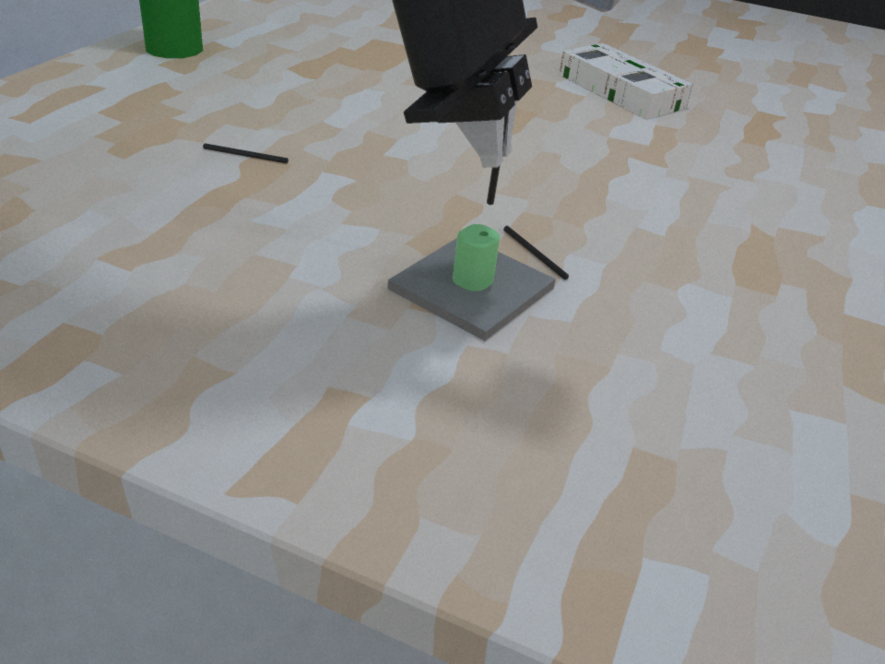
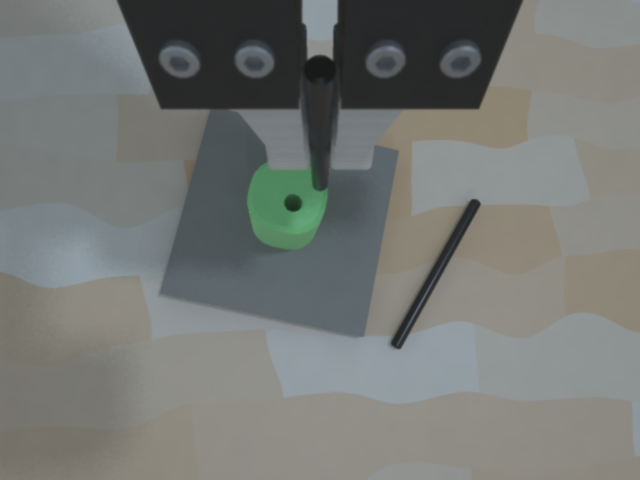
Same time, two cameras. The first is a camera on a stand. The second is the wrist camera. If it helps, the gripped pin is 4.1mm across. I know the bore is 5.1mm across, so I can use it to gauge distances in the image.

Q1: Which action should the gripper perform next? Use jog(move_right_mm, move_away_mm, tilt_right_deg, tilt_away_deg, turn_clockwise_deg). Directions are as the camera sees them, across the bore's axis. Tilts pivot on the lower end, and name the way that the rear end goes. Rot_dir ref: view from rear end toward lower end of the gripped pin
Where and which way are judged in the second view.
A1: jog(-5.7, -2.4, 5, 5, 0)
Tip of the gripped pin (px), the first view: [490, 203]
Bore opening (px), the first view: [483, 233]
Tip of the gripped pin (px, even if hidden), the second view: [320, 184]
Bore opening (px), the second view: [293, 202]
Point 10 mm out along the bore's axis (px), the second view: [294, 192]
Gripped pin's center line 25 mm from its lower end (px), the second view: [320, 154]
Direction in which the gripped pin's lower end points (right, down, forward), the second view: [0.00, 0.12, 0.99]
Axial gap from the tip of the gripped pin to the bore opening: 15.3 mm
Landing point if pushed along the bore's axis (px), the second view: [314, 199]
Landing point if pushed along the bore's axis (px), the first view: [486, 228]
